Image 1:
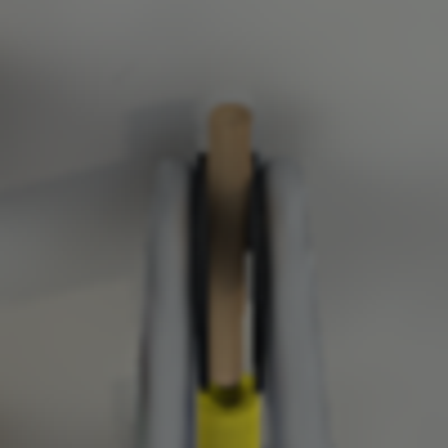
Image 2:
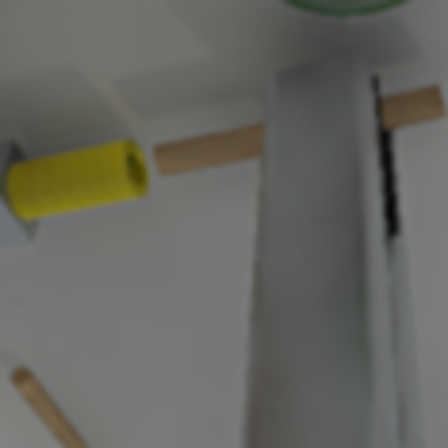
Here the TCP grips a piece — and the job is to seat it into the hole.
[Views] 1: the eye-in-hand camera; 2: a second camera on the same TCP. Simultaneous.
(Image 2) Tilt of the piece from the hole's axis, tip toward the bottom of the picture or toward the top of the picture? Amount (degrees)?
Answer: up, 1°

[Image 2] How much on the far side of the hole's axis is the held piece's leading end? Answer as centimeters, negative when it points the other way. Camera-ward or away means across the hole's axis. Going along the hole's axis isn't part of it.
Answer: 0.0

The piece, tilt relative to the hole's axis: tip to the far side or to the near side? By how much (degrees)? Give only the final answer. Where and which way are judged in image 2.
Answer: near side, 1°
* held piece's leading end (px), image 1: (225, 371)
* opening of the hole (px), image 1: (226, 391)
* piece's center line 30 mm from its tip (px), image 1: (229, 183)
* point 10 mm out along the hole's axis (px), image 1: (225, 337)
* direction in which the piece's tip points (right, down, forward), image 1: [-0.02, 0.87, 0.50]
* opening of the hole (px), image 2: (136, 167)
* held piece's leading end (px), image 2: (159, 160)
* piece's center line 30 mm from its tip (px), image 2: (375, 115)
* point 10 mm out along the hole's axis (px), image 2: (203, 153)
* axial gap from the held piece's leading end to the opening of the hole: 0.4 cm
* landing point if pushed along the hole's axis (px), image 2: (136, 165)
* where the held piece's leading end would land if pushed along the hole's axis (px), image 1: (225, 389)
